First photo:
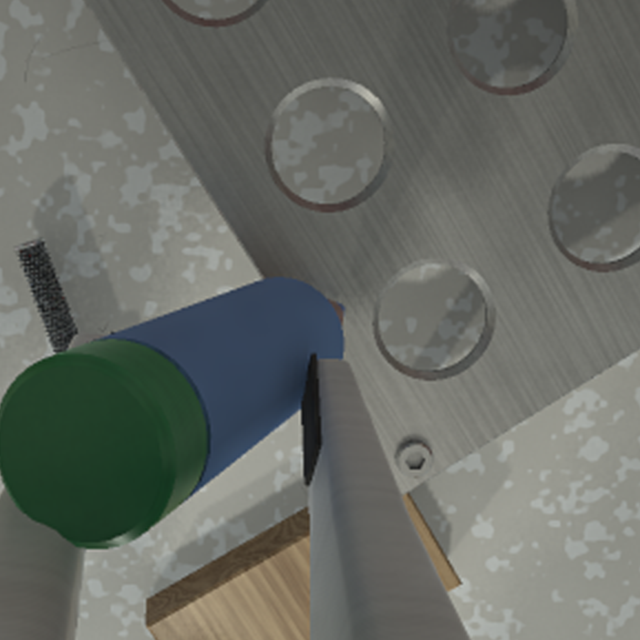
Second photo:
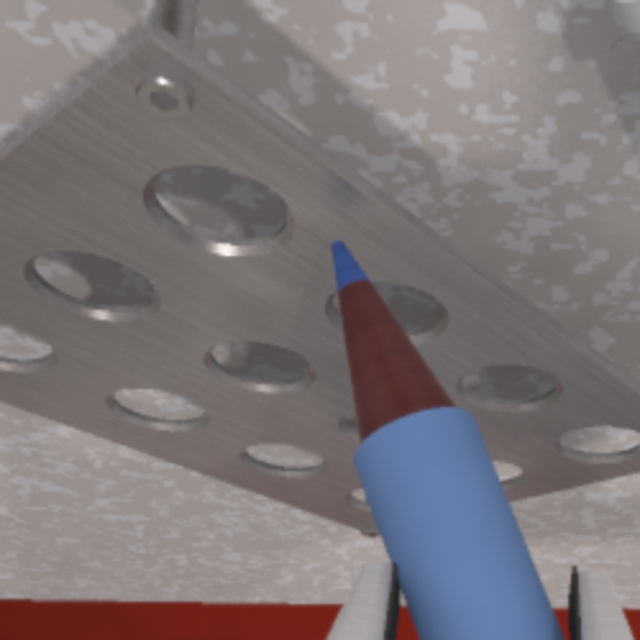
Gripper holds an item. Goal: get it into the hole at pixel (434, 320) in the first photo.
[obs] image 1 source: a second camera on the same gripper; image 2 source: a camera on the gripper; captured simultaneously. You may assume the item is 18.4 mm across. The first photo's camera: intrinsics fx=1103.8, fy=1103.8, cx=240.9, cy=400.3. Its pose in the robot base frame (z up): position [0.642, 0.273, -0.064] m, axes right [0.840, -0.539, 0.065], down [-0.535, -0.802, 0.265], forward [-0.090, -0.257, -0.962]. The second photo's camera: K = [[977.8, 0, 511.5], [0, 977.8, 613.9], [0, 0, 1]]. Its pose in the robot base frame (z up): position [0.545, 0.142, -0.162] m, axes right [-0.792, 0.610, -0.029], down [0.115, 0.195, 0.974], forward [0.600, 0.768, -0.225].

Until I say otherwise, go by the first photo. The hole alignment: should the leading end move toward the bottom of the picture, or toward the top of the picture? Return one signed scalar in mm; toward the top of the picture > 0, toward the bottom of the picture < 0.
-2.9
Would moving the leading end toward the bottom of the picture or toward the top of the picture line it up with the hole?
Down
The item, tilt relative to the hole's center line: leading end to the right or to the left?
Right
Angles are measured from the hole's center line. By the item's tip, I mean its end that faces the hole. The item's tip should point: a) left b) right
a
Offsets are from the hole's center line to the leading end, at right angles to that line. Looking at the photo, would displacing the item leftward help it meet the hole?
No
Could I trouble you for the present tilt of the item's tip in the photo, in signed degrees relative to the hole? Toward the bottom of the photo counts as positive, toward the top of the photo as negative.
+2°
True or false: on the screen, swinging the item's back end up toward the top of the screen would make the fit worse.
True
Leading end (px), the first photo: (339, 308)
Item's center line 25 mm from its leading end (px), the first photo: (298, 331)
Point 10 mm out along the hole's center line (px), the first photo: (448, 331)
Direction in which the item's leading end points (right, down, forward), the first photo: [0.33, -0.21, 0.92]
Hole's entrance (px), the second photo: (220, 214)
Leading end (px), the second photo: (337, 244)
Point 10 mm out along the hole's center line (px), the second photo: (214, 274)
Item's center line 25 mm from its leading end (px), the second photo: (393, 387)
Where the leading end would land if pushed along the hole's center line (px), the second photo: (338, 222)
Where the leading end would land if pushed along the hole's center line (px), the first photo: (336, 305)
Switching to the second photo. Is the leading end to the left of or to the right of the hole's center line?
Right
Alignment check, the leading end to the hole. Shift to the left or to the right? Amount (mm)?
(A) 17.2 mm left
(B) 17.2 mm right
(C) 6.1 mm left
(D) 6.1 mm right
A
